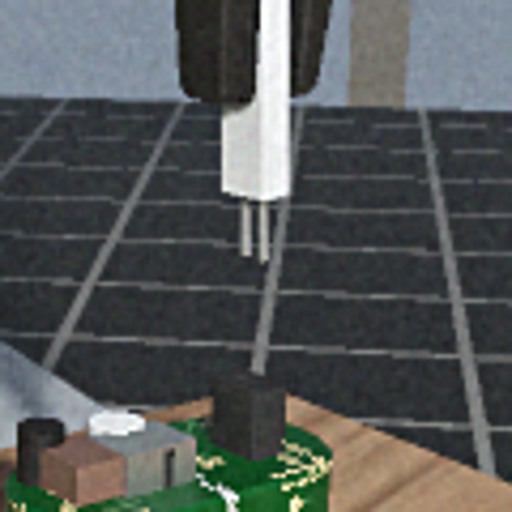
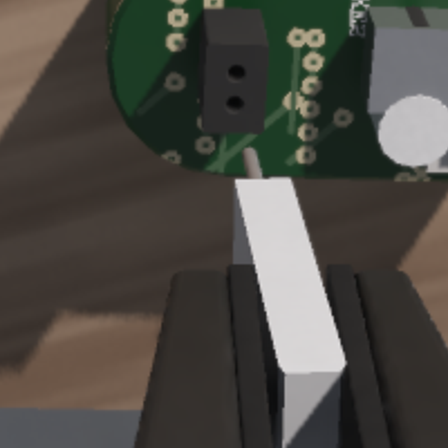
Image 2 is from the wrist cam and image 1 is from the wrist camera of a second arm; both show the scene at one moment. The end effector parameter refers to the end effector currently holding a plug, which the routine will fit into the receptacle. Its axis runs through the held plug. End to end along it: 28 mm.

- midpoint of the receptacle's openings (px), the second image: (235,89)
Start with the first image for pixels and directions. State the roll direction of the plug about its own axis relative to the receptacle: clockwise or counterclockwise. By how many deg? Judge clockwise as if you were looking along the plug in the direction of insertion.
counterclockwise, 2.2°
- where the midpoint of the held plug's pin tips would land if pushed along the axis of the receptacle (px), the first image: (249,380)
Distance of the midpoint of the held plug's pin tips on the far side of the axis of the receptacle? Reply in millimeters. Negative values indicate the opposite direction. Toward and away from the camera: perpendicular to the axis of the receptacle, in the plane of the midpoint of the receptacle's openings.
0.1
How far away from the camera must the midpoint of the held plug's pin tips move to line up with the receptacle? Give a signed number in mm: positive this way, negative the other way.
-0.1
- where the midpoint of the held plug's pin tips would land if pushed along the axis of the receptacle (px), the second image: (235,90)
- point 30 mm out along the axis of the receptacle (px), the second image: (268,292)
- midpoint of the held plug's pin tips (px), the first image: (254,257)
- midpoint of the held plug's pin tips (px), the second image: (248,170)
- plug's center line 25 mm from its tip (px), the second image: (302,382)
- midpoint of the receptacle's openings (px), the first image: (249,381)
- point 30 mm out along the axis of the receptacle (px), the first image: (262,102)
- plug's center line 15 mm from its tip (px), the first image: (253,116)
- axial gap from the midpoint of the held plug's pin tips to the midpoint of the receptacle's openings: 13.7 mm
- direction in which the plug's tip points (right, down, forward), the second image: [-0.07, -0.38, 0.92]
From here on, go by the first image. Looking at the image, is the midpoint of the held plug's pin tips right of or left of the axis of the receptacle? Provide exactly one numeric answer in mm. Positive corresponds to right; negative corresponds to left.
0.0
